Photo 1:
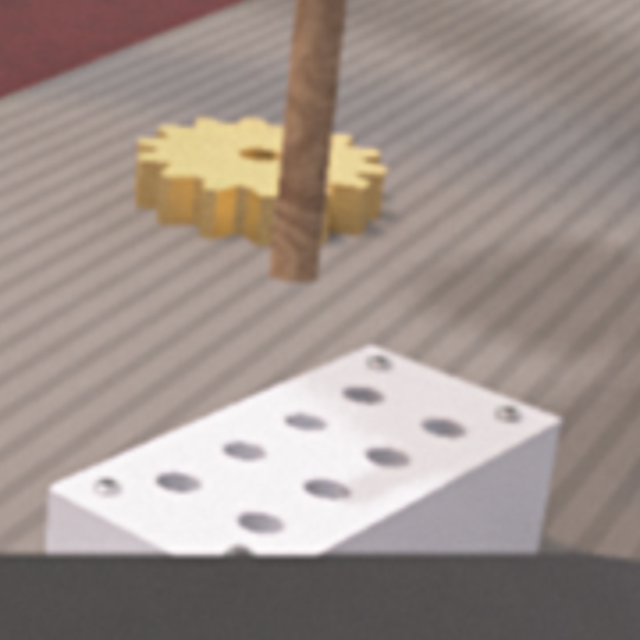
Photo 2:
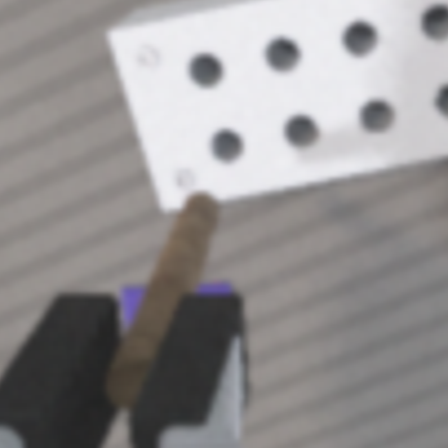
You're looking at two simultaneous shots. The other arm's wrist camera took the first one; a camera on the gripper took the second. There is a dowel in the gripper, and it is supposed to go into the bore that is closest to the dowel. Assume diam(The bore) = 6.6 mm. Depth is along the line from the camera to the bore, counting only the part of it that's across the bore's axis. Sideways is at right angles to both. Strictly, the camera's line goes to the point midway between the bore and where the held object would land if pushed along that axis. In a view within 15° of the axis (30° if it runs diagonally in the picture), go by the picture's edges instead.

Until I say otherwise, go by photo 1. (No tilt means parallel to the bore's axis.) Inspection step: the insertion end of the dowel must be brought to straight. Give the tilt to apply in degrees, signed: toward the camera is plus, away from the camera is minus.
-7°

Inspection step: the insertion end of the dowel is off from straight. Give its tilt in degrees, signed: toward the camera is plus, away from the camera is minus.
7°

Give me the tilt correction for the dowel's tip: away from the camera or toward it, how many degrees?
Away from the camera, 7°
